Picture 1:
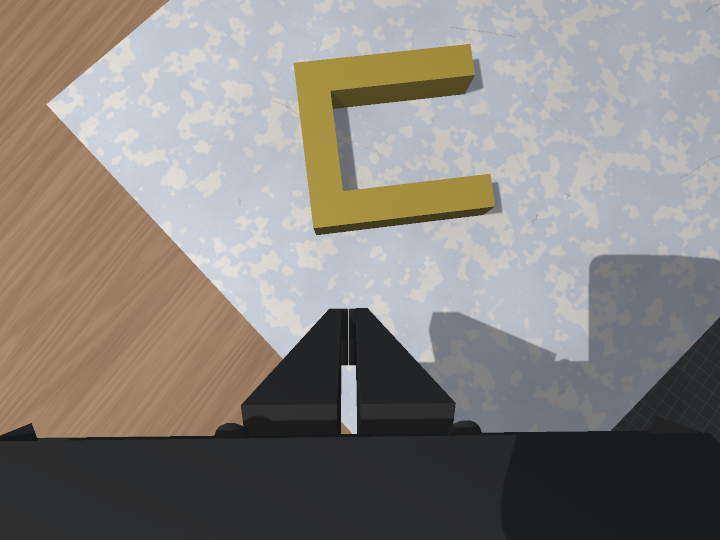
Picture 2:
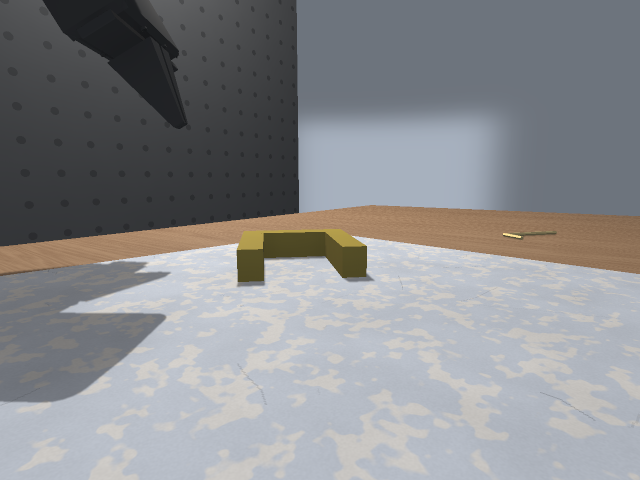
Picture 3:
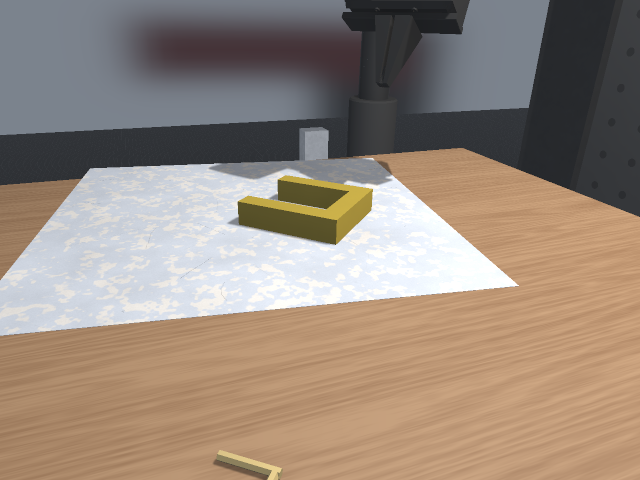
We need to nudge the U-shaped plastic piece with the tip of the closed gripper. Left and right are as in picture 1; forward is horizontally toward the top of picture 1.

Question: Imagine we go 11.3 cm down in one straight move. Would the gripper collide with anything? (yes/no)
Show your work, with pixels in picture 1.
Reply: Path of the gripper's tip: [348, 320] to [348, 315]
Height above the table: 10.0 cm to -1.4 cm
After 9.8 cm, a finger hits the table at [347, 322].
Answer: yes
